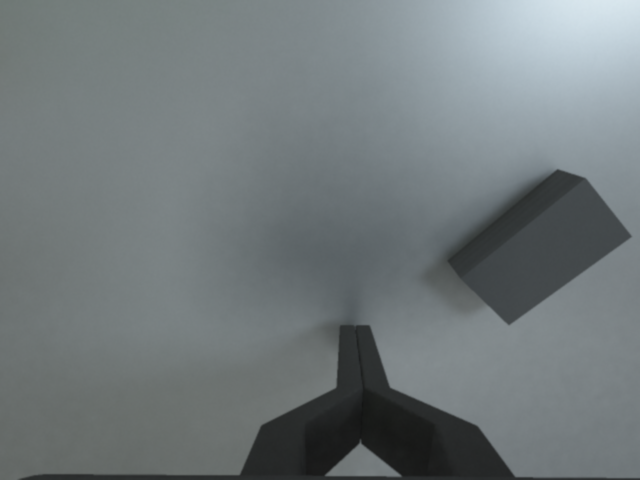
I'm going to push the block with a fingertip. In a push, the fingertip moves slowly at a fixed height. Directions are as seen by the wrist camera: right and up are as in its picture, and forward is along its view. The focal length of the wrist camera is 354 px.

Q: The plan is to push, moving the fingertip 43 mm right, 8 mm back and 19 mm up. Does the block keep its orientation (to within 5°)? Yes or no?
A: No

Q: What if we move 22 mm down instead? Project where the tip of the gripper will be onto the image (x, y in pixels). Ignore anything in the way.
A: [354, 417]

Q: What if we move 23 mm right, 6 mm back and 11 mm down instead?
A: [427, 391]

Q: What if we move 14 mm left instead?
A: [313, 351]

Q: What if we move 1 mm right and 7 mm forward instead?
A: [353, 344]
